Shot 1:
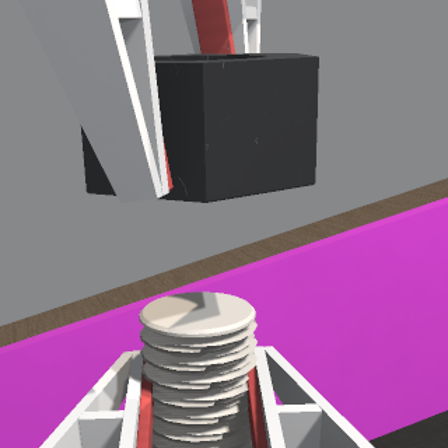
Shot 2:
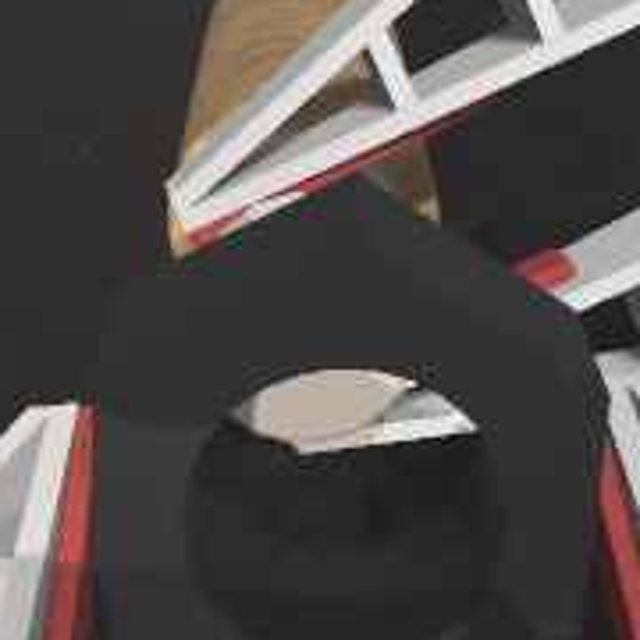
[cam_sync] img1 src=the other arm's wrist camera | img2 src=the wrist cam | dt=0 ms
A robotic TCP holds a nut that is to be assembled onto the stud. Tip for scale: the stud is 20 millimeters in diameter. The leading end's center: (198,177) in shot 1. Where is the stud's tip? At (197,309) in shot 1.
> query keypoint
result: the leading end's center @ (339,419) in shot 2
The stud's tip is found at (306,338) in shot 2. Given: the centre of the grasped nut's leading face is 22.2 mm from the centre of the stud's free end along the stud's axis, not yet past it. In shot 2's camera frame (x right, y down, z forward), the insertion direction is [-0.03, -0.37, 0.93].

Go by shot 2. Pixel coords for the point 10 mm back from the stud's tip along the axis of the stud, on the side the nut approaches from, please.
(306,382)

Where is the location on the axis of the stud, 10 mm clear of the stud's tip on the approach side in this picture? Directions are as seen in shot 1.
(195,251)

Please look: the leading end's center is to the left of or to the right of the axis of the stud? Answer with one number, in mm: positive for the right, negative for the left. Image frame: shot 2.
2.4

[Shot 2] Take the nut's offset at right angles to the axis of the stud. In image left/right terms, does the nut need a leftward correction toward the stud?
Yes

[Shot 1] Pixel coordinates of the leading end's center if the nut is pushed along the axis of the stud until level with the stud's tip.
(202,315)

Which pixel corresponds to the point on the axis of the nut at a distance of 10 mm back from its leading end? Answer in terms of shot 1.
(196,108)

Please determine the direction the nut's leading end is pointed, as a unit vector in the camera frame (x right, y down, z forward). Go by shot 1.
[0.02, 0.93, 0.38]

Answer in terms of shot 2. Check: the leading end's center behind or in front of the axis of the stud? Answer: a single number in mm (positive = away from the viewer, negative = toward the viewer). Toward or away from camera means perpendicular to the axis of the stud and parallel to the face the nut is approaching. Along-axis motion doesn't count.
-1.8

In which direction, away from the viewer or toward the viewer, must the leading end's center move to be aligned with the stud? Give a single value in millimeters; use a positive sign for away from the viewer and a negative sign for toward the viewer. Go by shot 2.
1.8

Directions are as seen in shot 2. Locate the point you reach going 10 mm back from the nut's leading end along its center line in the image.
(342,477)

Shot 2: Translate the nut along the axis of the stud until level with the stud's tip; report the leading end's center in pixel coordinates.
(333,316)

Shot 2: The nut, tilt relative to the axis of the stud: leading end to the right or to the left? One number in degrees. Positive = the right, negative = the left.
0
